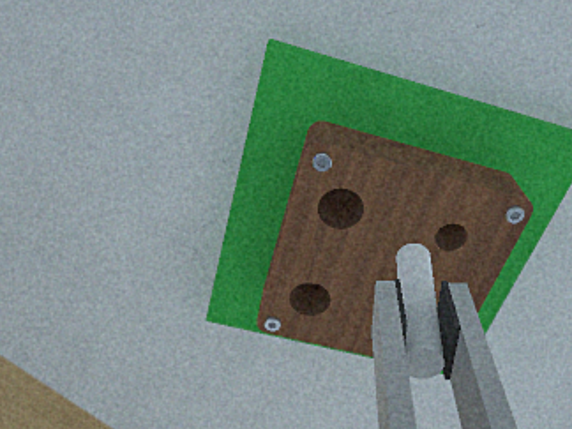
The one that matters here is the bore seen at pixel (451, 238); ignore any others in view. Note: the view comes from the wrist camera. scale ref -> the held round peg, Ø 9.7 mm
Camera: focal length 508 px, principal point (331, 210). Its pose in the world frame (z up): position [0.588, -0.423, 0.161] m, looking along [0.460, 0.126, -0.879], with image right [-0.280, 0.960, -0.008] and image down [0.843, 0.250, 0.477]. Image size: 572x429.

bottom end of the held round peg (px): (413, 257)
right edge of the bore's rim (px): (467, 233)
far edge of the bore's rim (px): (454, 250)
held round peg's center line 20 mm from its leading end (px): (417, 302)
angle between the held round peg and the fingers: 4 deg
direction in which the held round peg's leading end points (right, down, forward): [0.09, -0.51, 0.85]
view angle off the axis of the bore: 34 deg
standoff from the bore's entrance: 11.8 mm
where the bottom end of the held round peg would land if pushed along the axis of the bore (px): (408, 235)
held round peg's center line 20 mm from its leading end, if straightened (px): (423, 300)
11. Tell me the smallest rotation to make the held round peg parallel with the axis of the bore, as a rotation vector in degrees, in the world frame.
[-4, -4, 0]
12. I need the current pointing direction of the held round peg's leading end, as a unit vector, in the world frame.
[-0.07, 0.06, -1.00]
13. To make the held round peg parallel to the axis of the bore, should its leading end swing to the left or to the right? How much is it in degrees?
5 deg left
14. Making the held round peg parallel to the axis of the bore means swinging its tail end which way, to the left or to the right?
right
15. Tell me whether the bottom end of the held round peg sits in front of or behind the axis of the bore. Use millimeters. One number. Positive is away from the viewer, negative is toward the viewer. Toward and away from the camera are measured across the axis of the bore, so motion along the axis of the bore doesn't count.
-5.1
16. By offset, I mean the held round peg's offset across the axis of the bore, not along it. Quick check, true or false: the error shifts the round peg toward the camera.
True
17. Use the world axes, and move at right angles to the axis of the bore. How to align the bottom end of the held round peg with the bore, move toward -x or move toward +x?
-x
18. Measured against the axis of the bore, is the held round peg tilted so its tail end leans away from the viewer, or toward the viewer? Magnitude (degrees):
1 deg away
